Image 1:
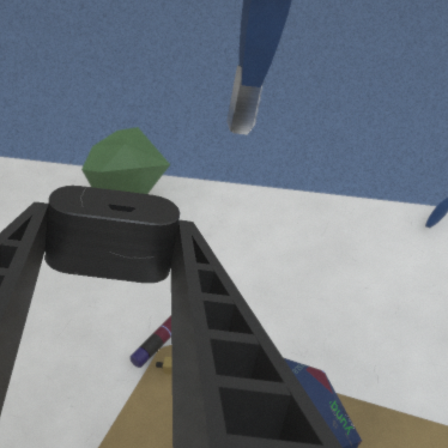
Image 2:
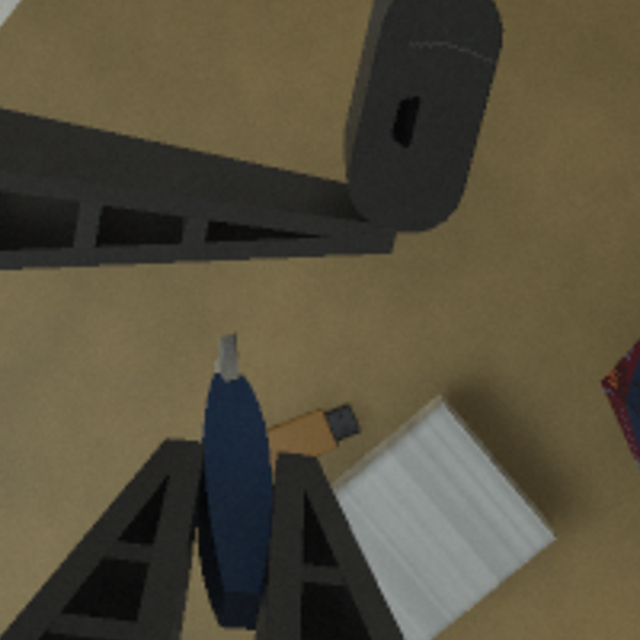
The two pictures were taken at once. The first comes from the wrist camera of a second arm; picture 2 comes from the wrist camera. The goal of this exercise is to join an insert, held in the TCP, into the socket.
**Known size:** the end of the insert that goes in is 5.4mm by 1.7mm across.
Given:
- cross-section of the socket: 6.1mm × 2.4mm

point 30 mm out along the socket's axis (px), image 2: [424, 209]
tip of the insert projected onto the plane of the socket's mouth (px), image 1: [212, 259]

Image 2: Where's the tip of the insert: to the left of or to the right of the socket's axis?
left

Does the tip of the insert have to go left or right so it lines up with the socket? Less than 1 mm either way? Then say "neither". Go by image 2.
right

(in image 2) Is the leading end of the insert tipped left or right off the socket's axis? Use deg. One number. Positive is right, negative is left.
-3

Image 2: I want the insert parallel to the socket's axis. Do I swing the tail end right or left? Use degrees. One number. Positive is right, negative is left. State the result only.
-3
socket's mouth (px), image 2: [405, 121]

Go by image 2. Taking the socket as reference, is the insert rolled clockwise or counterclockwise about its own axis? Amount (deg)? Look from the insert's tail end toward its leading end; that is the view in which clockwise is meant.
counterclockwise, 5°

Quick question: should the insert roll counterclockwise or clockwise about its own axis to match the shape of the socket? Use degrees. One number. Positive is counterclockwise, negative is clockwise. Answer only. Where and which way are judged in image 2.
-5
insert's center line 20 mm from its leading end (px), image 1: [262, 23]
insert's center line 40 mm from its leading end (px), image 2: [236, 553]
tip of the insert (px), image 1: [239, 132]
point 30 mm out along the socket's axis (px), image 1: [138, 81]

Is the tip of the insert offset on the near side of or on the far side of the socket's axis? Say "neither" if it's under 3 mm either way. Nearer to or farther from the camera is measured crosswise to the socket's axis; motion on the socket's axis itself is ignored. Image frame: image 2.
far side

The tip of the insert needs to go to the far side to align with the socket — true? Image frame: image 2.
no

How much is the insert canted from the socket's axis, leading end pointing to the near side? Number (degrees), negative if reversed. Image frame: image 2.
+1
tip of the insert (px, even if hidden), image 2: [225, 349]
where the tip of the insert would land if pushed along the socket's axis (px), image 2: [232, 252]
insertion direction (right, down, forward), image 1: [-0.12, 0.88, 0.45]
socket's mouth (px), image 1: [121, 208]
